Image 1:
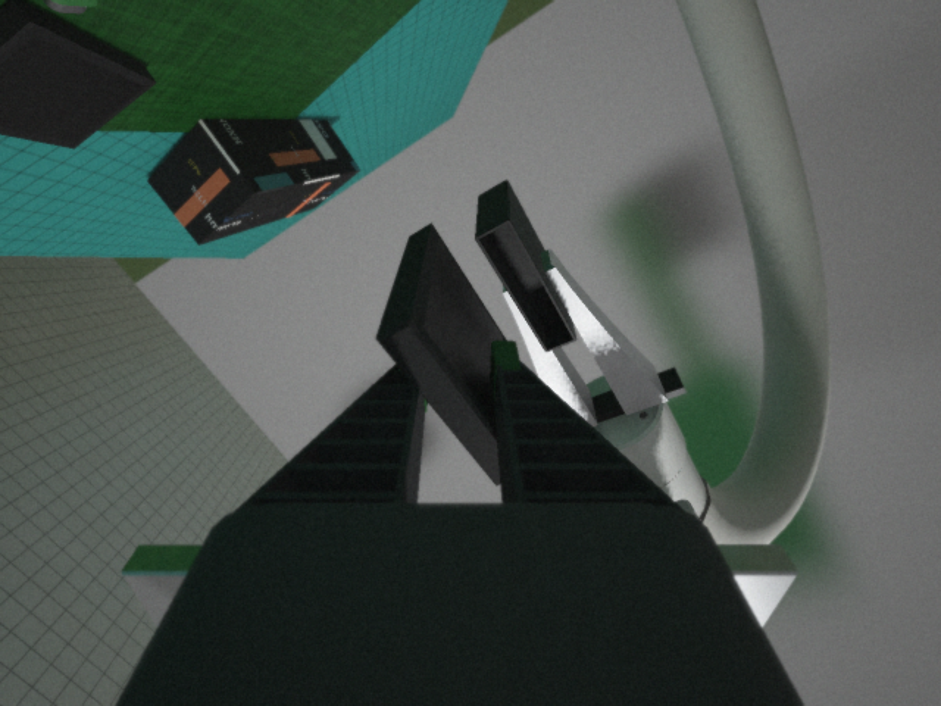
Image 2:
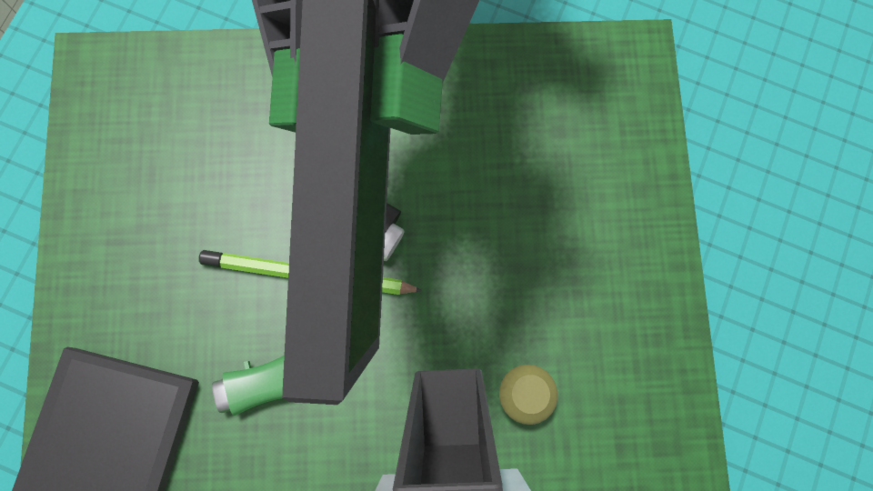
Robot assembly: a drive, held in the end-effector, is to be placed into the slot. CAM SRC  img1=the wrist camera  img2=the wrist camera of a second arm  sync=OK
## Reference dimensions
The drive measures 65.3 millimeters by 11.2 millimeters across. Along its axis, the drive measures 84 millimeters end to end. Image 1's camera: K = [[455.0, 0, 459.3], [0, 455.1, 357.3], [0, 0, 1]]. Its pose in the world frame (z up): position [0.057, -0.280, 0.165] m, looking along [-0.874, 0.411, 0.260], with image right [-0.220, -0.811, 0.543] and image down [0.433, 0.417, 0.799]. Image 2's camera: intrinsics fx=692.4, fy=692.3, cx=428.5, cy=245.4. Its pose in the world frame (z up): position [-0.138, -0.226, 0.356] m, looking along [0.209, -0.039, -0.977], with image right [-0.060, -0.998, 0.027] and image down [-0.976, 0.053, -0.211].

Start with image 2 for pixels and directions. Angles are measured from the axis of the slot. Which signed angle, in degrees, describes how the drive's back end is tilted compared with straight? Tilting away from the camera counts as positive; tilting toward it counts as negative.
+3.7°
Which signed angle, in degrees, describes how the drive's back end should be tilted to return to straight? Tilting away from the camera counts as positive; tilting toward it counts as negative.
-3.7°
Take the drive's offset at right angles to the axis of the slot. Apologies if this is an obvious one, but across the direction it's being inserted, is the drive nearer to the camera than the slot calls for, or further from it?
further
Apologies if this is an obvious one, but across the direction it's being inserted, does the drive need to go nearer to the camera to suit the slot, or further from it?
nearer
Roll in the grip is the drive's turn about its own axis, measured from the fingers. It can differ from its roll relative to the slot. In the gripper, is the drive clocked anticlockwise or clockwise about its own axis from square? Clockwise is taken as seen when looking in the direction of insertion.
anticlockwise
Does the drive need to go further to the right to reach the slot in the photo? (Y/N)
Y
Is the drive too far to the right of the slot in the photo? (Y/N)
N
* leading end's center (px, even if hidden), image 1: (461, 291)
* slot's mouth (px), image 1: (529, 293)
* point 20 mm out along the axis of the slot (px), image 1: (532, 318)
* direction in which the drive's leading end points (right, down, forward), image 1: [0.01, -0.55, 0.84]
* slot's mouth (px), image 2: (447, 413)
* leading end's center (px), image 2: (340, 372)
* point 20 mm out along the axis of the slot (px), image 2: (443, 315)
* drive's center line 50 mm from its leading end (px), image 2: (351, 154)
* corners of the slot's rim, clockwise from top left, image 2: (420, 372), (475, 369), (492, 481), (402, 485)
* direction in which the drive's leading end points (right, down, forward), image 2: [-0.05, 1.00, 0.00]
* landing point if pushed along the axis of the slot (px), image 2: (341, 392)
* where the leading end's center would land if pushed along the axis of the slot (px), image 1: (462, 285)
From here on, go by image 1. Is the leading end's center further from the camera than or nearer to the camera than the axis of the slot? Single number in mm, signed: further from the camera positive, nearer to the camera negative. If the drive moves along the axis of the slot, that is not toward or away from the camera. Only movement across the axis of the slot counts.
-4.4
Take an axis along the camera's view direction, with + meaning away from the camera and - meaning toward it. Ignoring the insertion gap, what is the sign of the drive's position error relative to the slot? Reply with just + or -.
-
